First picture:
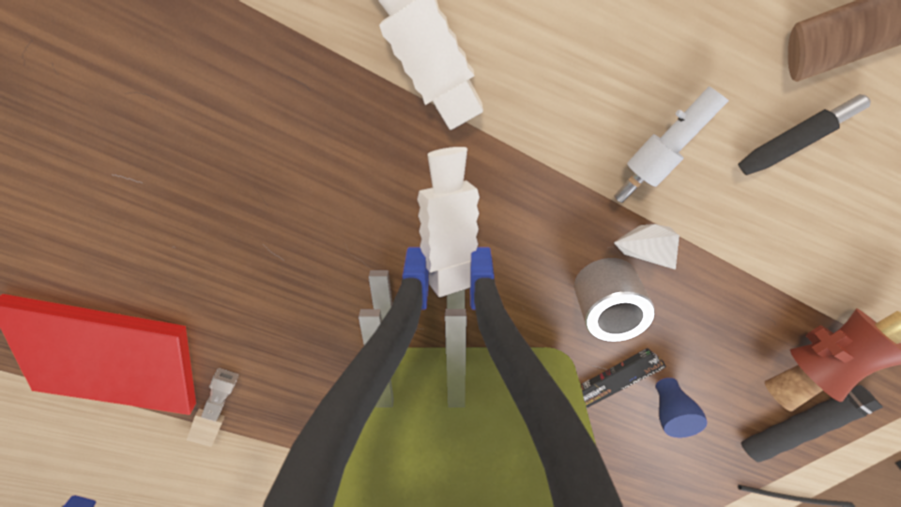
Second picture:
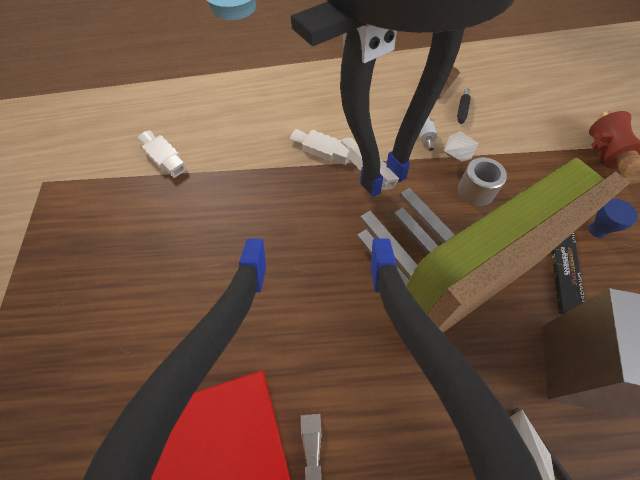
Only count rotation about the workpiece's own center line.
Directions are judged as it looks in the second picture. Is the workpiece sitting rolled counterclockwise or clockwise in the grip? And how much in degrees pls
clockwise, 27 degrees
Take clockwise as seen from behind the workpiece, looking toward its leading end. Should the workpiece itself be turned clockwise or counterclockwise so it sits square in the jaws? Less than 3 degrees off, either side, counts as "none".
clockwise
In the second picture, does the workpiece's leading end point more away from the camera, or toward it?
toward
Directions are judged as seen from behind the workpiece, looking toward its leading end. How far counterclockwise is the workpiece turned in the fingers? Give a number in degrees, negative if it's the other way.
27
